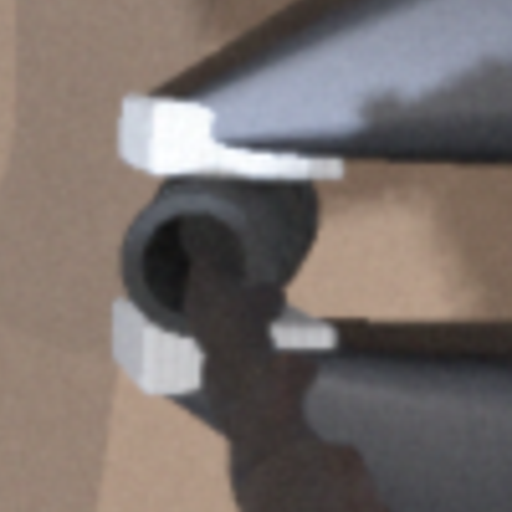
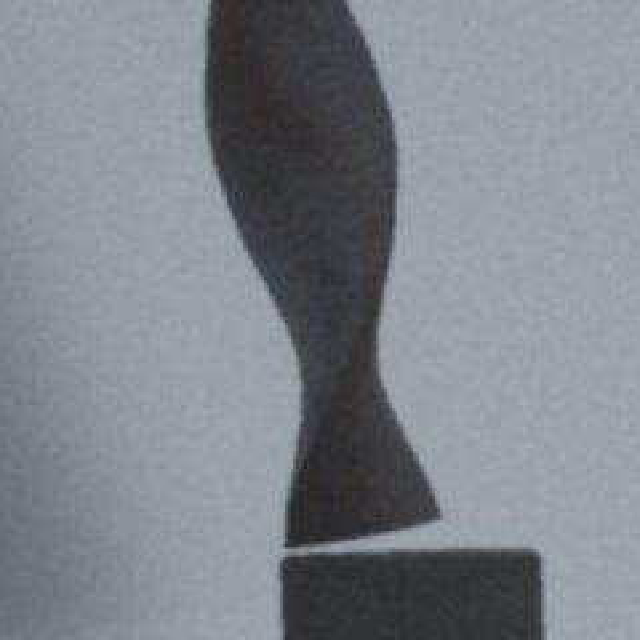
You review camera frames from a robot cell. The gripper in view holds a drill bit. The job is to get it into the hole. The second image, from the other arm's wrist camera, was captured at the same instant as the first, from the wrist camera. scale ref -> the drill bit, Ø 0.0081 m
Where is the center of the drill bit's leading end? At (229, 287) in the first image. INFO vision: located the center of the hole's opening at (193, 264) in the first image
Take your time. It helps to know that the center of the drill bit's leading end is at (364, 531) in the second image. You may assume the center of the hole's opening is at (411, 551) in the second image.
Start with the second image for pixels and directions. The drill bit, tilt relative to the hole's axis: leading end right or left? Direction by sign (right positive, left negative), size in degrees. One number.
+6.7
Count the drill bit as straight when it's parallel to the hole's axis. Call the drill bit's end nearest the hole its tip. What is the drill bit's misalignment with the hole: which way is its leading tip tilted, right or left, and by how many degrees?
Right, 6.7 degrees
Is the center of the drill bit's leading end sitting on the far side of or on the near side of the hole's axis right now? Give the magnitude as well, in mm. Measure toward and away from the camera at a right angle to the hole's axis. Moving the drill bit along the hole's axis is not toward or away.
Near side, 2.8 mm
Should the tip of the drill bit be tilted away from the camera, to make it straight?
No
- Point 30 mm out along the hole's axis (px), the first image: (138, 320)
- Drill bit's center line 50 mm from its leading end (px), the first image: (300, 483)
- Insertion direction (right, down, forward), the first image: [0.17, -0.10, 0.98]
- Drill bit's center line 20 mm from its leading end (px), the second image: (294, 82)
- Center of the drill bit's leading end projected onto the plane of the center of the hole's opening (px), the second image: (365, 551)
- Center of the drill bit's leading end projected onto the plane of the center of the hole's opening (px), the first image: (230, 286)
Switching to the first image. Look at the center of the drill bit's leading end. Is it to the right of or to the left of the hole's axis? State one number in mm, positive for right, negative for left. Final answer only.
+3.0
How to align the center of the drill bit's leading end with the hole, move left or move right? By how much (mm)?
Left, 3.0 mm
